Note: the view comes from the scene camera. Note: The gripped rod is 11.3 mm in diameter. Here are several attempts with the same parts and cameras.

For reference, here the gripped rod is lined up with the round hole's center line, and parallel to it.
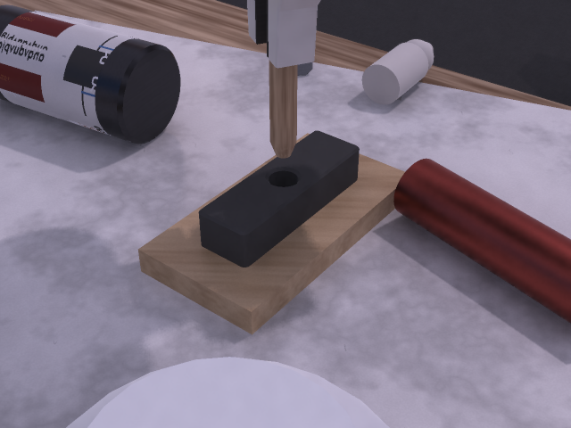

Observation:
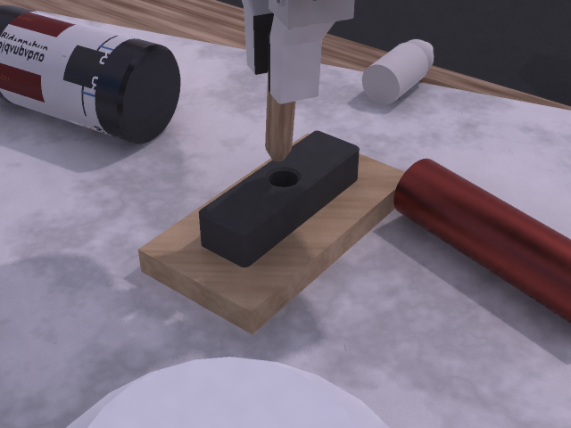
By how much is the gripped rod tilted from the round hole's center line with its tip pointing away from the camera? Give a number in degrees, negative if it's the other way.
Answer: +20.6

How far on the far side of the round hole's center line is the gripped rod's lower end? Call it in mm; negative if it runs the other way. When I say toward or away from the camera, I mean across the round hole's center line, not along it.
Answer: +0.8

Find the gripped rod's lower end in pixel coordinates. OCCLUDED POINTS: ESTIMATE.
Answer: (277, 155)

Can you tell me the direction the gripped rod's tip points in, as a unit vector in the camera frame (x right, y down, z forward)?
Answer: [-0.04, 0.54, 0.84]

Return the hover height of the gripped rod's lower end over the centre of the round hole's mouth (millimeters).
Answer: 10.4 mm

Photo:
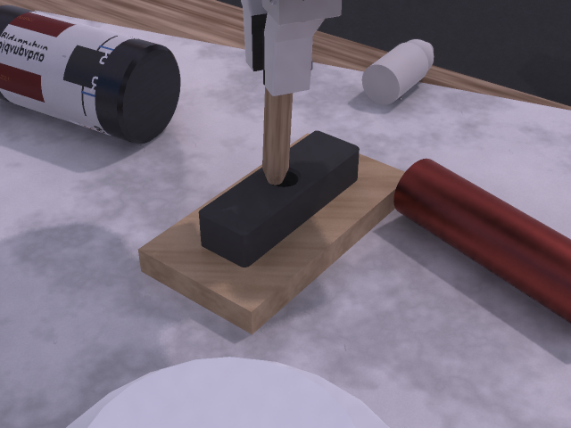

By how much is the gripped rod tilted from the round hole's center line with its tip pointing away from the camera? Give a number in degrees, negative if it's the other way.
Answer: -3.0

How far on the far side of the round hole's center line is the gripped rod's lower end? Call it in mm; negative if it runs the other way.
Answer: -3.7

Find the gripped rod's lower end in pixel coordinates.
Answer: (274, 180)

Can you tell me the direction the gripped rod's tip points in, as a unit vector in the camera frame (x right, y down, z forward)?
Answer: [-0.04, 0.83, 0.56]

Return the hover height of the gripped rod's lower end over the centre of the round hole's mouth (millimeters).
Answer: 0.4 mm

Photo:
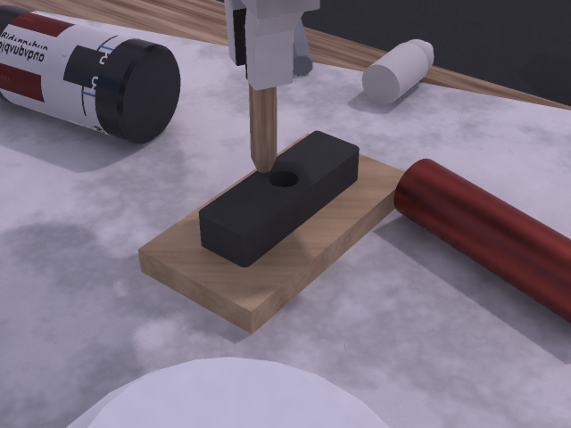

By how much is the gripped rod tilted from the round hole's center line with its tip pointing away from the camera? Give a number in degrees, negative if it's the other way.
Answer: +2.8

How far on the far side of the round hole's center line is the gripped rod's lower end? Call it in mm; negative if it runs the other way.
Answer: +3.5

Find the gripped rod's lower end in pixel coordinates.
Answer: (264, 168)

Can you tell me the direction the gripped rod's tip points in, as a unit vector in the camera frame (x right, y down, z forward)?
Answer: [0.00, 0.77, 0.64]

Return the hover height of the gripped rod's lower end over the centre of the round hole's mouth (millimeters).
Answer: 2.1 mm

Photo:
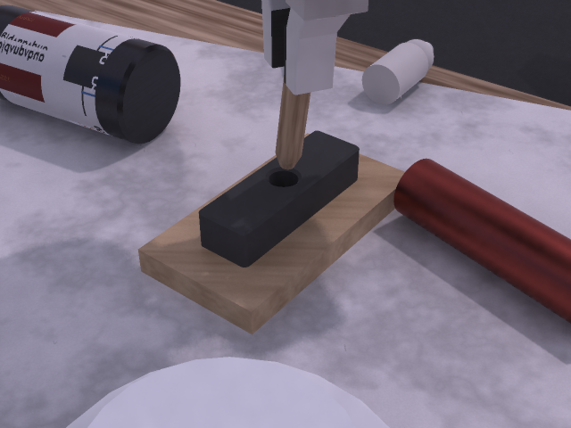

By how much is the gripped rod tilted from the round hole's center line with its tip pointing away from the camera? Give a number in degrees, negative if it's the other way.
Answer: +9.5

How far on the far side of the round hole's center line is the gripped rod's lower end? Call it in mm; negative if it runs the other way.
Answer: -0.2

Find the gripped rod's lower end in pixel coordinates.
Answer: (287, 164)

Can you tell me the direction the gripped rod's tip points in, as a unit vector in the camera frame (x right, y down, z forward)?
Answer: [-0.09, 0.69, 0.72]

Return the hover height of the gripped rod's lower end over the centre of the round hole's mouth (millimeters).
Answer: 6.5 mm
